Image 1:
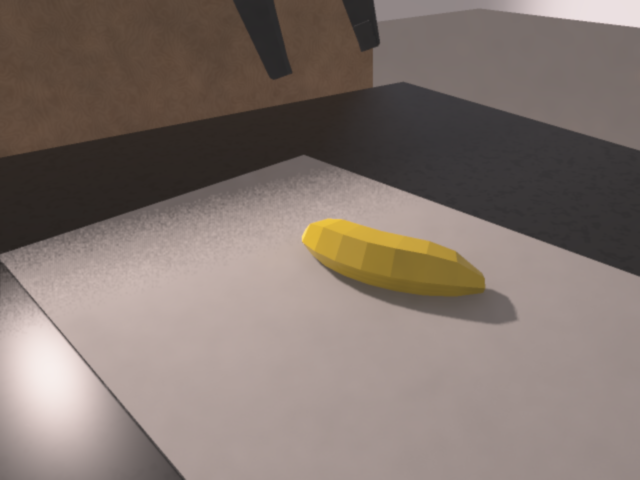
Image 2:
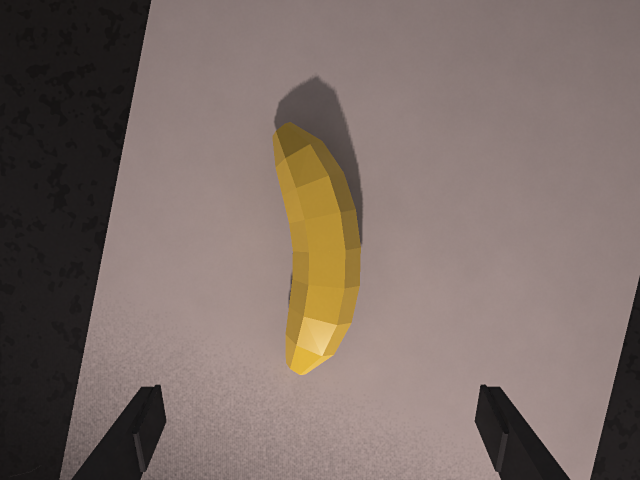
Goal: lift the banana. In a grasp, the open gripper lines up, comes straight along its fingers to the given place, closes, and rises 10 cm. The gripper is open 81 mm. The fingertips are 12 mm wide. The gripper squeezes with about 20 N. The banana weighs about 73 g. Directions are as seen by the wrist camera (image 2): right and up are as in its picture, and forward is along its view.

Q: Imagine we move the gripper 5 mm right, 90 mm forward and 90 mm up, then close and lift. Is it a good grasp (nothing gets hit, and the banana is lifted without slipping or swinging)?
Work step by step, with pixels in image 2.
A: Open fingertips: (242, 133) and (421, 133)
Their height above the table: 38 mm
Way in: clear.
Between the pads: nothing. They close 16 mm short of it.
Answer: No.
